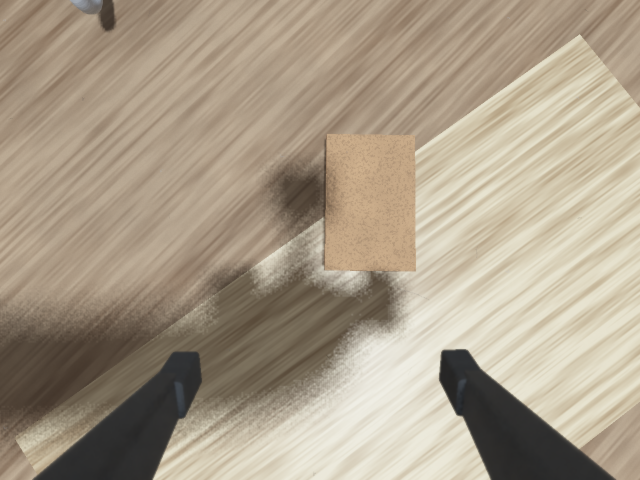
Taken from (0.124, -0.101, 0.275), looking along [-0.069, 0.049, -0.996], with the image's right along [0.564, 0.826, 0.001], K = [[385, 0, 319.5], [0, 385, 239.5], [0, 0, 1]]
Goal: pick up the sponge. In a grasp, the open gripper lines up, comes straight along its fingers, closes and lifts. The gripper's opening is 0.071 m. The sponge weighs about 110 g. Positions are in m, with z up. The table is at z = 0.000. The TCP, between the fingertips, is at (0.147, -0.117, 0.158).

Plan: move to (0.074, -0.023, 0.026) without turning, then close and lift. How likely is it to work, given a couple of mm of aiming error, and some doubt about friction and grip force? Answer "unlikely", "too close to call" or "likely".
too close to call

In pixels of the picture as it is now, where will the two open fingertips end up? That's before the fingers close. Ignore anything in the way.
(320, 143) and (427, 142)

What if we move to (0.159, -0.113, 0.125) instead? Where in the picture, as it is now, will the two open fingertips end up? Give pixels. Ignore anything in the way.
(251, 367) and (437, 366)

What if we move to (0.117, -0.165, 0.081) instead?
(132, 335) and (276, 334)
